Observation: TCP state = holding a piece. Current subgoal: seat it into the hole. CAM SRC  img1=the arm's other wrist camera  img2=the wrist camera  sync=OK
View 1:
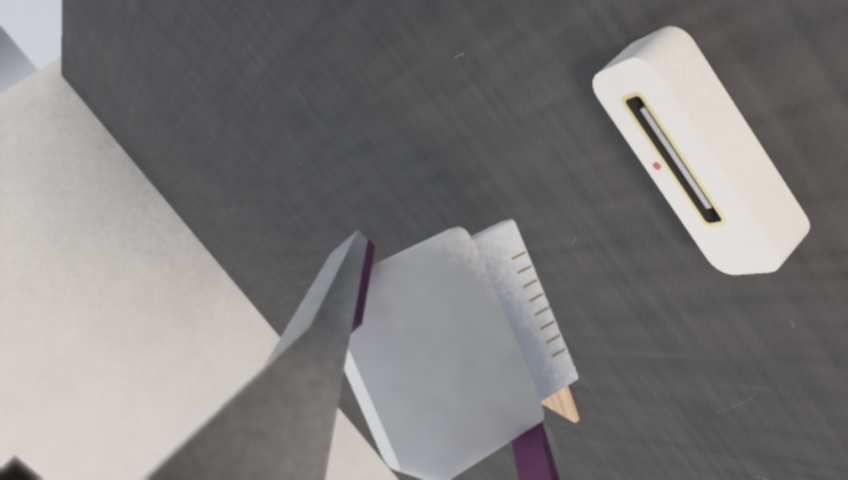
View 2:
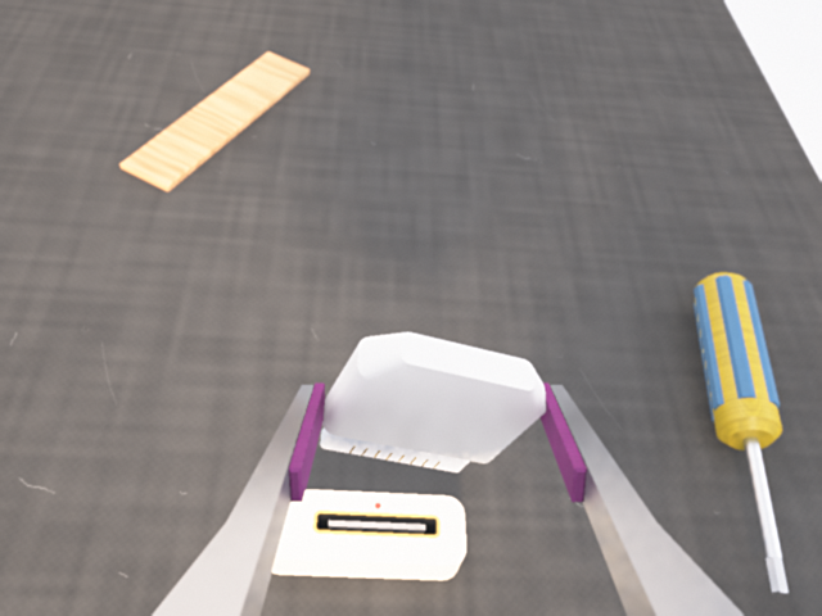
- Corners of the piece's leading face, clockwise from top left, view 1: (501, 221), (514, 218), (580, 379), (565, 378)
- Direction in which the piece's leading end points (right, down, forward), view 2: [-0.37, 0.56, 0.74]
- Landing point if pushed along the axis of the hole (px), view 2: (377, 528)
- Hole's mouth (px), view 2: (377, 524)
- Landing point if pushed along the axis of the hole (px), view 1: (677, 160)
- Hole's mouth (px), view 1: (674, 161)

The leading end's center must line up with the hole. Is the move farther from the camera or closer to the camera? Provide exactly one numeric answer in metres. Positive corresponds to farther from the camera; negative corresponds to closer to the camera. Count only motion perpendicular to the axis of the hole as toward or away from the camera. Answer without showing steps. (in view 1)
0.001
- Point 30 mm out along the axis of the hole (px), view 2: (386, 478)

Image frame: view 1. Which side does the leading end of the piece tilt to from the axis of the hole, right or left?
Right

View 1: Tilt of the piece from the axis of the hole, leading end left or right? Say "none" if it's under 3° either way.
Right
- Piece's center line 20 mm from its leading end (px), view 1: (458, 344)
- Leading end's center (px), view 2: (392, 451)
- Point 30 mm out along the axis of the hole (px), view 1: (590, 246)
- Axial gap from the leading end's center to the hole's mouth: 0.047 m
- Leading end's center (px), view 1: (540, 299)
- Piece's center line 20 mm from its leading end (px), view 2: (425, 411)

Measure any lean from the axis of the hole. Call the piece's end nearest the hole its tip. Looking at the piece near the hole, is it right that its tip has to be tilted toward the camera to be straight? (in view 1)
Yes
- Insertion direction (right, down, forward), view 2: [-0.11, 0.62, 0.78]
